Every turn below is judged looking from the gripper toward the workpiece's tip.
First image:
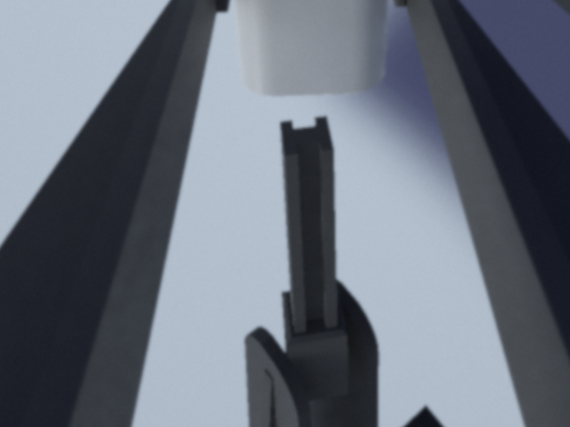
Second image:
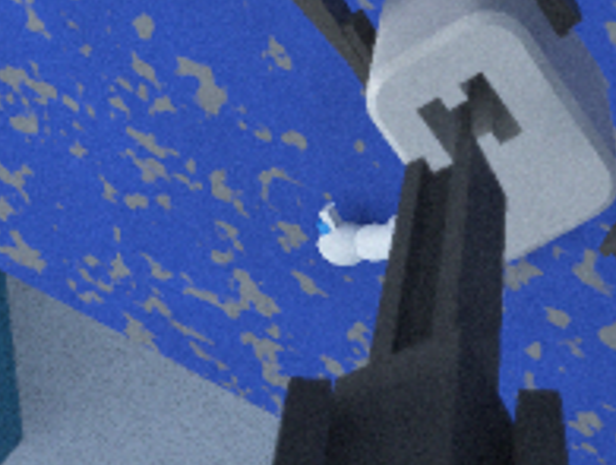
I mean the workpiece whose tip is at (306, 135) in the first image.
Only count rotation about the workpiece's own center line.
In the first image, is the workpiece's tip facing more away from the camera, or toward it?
toward

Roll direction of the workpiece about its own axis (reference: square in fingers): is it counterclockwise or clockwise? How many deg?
counterclockwise, 29°
